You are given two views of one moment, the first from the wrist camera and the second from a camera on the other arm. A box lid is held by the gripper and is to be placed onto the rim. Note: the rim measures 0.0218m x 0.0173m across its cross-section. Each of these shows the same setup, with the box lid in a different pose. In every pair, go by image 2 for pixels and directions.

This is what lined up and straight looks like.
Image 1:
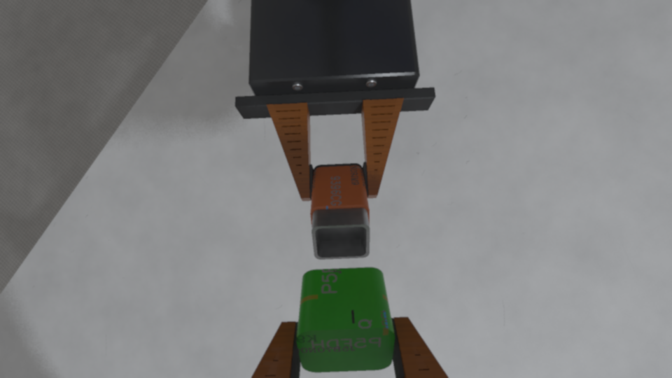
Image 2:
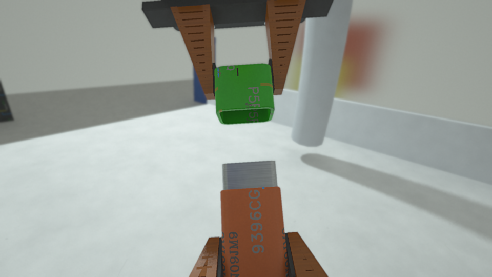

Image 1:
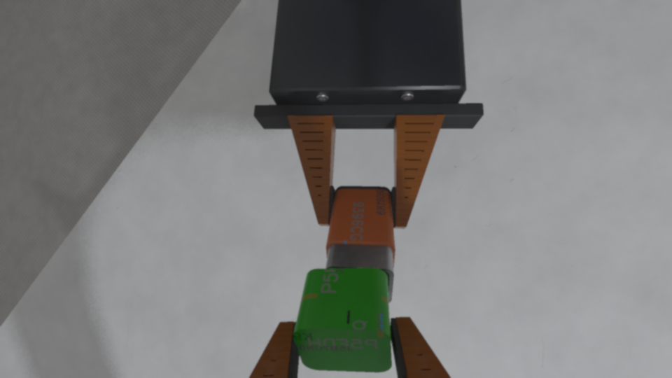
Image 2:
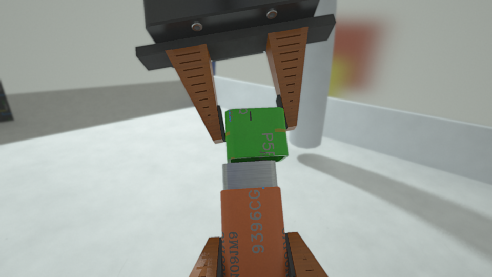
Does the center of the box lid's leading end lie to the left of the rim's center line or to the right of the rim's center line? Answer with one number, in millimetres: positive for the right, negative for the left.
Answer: 3.4
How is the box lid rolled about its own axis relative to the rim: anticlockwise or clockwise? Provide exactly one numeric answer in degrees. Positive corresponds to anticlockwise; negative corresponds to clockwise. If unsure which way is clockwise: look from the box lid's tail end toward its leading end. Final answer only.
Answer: 5
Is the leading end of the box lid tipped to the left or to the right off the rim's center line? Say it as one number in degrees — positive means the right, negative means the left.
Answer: 0
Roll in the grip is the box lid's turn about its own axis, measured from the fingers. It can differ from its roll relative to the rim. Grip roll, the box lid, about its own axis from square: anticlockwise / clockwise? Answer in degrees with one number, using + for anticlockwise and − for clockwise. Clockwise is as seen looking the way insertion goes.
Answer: 5
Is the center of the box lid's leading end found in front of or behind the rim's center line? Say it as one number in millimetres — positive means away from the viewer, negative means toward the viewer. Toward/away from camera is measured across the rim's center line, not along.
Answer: 0.2
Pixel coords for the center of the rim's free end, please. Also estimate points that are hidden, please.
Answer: (248, 164)
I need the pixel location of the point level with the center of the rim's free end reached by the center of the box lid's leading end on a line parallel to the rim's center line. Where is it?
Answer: (256, 164)
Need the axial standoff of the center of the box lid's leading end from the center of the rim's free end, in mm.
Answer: 1.6 mm
